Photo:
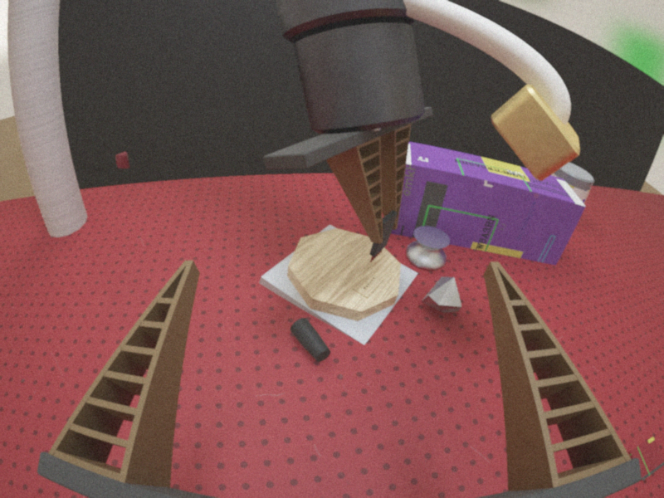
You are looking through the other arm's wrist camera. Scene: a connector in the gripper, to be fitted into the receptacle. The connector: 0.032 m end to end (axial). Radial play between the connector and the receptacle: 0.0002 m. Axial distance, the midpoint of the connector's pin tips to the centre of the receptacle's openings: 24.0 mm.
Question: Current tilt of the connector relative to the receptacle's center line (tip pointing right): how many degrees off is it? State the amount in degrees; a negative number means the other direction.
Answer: 0
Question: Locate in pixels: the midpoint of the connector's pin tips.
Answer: [375, 257]
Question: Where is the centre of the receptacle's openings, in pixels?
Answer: [369, 282]
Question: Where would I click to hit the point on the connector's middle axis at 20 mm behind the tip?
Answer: [383, 232]
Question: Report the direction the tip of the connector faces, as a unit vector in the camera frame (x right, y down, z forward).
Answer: [-0.16, 0.75, 0.65]
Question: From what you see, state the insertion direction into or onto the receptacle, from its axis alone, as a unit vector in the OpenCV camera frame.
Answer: [-0.16, 0.75, 0.65]
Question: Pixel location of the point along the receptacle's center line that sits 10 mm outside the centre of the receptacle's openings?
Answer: [372, 272]
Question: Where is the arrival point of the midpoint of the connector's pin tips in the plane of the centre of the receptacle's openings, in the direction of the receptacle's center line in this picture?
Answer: [367, 282]
